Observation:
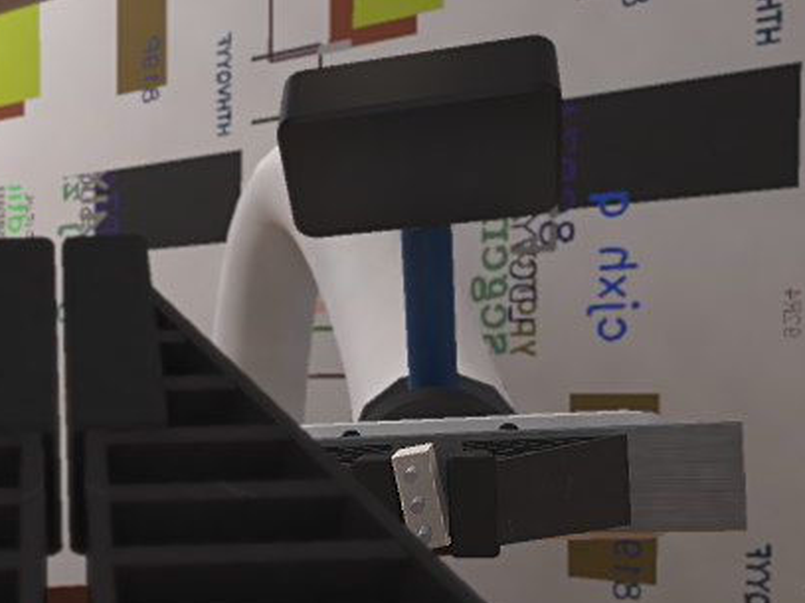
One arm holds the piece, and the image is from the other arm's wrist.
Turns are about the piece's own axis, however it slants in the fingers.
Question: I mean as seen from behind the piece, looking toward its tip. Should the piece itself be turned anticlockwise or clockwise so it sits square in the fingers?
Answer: anticlockwise
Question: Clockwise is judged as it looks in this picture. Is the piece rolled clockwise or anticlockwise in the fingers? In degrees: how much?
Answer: anticlockwise, 10°
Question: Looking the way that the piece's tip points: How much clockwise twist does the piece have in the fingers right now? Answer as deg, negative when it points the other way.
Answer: 10
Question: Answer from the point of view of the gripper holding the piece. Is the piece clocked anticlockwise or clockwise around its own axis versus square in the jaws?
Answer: clockwise
